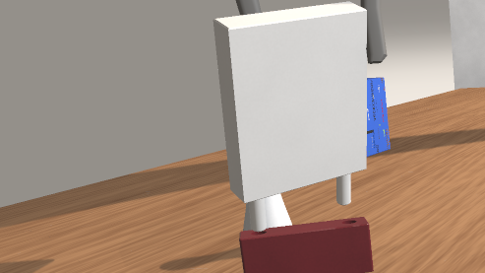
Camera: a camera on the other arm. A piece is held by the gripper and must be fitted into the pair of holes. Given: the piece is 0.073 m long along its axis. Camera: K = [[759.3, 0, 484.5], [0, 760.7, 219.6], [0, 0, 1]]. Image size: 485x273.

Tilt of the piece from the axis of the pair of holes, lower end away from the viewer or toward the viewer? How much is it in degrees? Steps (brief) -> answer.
If it were straight, the piece would be seen about 78° from end-on
It's seen about 59° from end-on
Its top leans 78 - 59 = 19° toward the viewer, so its lower end points away from the viewer
So: Away, 19°

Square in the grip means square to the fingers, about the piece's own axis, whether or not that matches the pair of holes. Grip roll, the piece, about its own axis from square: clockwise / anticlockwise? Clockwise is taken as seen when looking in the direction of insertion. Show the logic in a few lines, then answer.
Across its lower end, its midline runs from (252, 230) to (349, 200)
Square in the fingers, that would run from (246, 219) to (357, 211)
So it's rolled about 24° anticlockwise
So: Anticlockwise

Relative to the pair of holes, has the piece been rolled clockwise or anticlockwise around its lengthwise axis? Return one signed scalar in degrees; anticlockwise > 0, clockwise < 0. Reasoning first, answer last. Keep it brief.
Across its lower end, its midline runs from (252, 230) to (349, 200)
Matched to the pair of holes, that would run from (246, 219) to (357, 211)
So it's rolled about 24° anticlockwise
So: 24

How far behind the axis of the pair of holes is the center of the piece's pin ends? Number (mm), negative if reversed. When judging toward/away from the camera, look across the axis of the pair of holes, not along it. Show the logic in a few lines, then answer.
Lower end at (302, 215), pair of holes at (304, 227)
Gap along the axis ≈ 8.0 mm
Pushed straight in, it lands at (305, 236)
Its miss has a component of 9.5 px toward the viewer
Scale that way ≈ 0.62 px/mm
Offset = 9.5 / 0.62 = 15.3 mm
So: -15.3
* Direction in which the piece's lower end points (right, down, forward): [-0.08, 0.85, 0.52]
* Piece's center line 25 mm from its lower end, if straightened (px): (294, 146)
